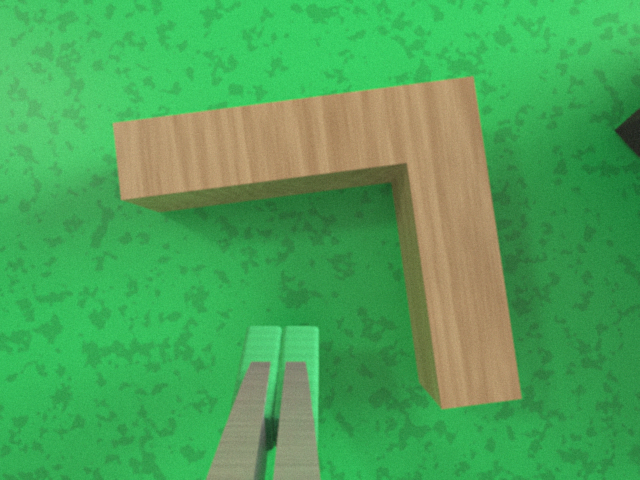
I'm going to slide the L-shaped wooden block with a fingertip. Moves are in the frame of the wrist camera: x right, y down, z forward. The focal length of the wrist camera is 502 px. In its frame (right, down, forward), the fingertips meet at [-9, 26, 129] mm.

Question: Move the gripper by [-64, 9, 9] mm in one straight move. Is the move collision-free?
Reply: Yes.

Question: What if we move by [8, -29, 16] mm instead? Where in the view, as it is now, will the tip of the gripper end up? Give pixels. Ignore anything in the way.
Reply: [314, 228]

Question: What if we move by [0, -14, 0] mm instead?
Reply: [283, 285]
